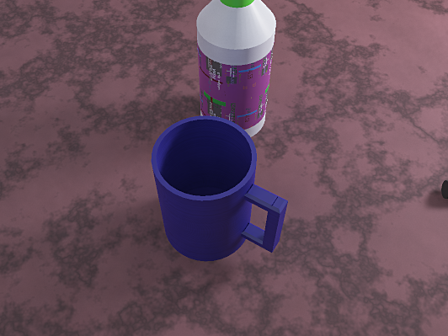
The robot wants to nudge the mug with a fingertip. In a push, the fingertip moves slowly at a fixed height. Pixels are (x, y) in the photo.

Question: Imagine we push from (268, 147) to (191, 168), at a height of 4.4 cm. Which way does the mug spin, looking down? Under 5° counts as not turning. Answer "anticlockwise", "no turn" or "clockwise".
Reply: anticlockwise
